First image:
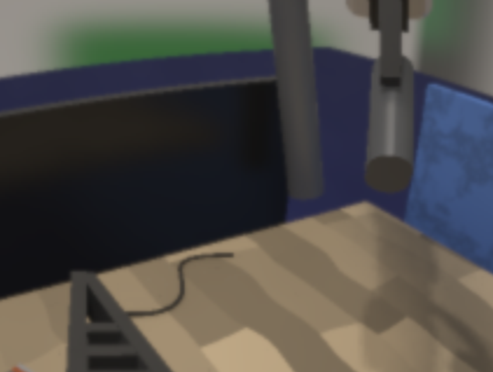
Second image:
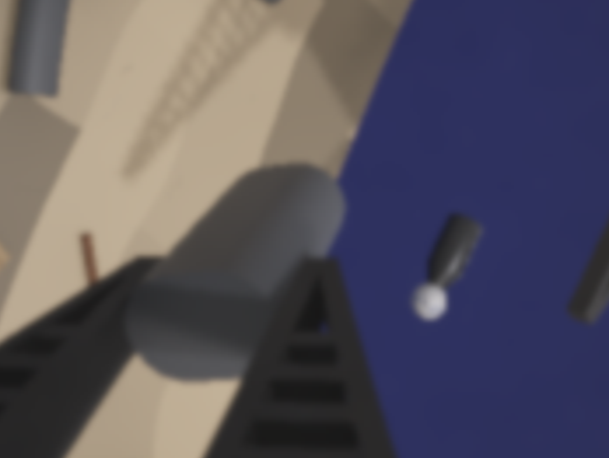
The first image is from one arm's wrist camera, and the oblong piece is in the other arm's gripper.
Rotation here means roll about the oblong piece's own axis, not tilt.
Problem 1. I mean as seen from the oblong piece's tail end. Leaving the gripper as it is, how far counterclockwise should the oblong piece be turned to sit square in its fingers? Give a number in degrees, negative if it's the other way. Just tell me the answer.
-6.8
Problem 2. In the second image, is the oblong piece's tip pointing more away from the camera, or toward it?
Away
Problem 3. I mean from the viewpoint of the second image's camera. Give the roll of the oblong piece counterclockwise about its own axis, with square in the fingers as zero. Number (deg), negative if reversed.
+6.8
